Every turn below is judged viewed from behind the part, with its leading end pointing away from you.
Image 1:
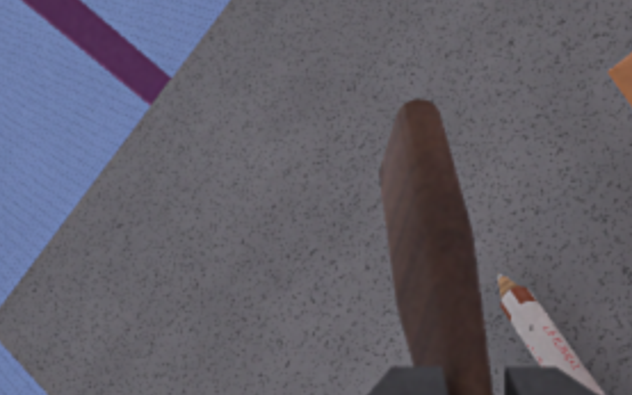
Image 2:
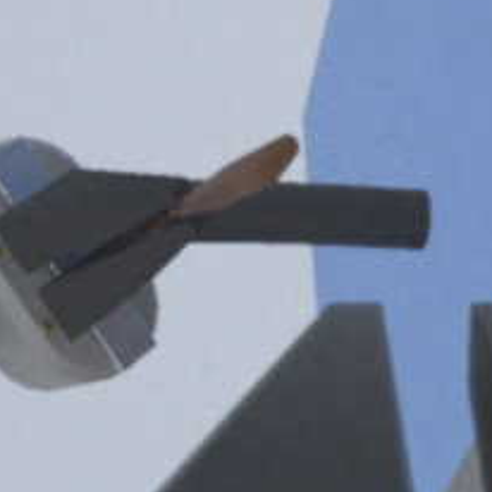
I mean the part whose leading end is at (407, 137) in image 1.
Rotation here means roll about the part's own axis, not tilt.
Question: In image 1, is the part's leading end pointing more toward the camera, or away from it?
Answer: away
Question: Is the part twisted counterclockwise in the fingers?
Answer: no
